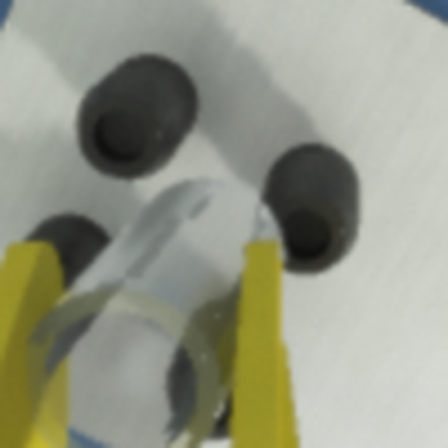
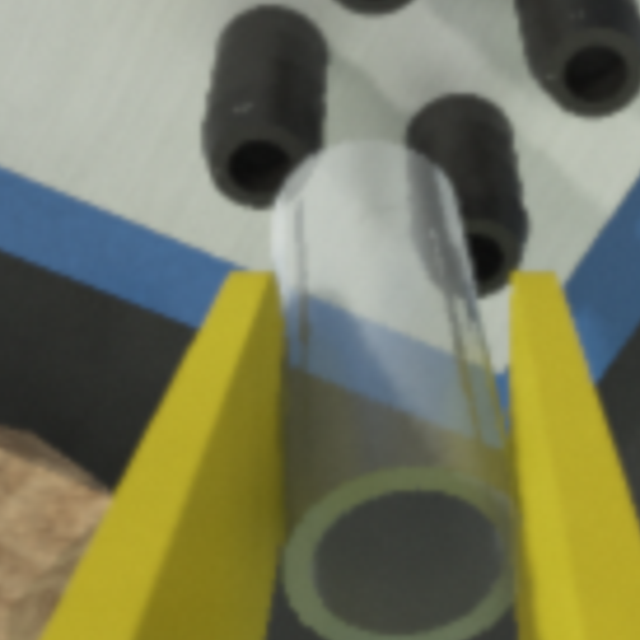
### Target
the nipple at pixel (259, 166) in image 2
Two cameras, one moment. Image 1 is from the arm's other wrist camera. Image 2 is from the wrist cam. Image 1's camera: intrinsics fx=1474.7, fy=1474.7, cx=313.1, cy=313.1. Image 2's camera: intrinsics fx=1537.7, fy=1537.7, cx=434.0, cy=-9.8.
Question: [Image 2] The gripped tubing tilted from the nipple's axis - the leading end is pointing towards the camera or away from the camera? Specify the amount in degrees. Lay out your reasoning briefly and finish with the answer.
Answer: If it were straight, the gripped tubing would be seen about 33° from end-on
It's seen about 33° from end-on
Its rear end leans 33 - 33 = 0°
Final answer: 0°

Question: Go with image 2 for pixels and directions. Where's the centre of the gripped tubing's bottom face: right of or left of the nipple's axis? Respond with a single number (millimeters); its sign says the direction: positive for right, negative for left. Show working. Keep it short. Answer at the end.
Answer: Leading end at [365, 218], nipple at [259, 166]
Gap along the axis ≈ 8.1 mm
Pushed straight on, it lands at [365, 167]
Its miss has a component of 105.4 px right
Scale that way ≈ 11.36 px/mm
Offset = 105.4 / 11.36 = 9.3 mm
Final answer: +9.3

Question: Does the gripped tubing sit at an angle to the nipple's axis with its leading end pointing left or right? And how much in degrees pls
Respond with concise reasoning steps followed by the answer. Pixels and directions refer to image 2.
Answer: Leading end at [365, 218]
30 mm back along its center line: [396, 468]
If it were straight, that would be at [367, 470]
The difference has a component of 28.7 px right
At about 15.13 px/mm, that's 28.7 / 15.13 = 1.9 mm
Its rear end leans asin(1.9 / 30) = 4° that way, so its leading end points left
Final answer: 4° left

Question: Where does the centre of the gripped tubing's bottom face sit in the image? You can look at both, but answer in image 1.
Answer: [207, 252]

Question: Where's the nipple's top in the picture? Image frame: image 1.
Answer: [304, 235]

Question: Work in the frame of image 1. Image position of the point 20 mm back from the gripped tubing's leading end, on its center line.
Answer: [168, 312]

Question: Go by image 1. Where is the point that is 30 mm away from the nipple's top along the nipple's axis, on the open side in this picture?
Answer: [288, 322]

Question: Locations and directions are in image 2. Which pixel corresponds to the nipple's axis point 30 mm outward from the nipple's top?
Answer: [234, 390]

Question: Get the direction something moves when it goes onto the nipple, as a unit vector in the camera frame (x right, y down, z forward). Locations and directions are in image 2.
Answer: [-0.04, -0.42, 0.91]

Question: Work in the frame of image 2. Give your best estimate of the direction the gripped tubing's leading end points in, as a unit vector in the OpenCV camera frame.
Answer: [-0.11, -0.42, 0.90]

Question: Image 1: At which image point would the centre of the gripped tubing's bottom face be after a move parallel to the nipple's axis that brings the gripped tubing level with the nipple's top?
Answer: [216, 232]

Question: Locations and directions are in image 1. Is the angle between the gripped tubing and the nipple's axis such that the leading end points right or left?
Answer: right

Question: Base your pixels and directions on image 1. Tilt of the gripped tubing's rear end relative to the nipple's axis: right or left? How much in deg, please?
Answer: 4° left
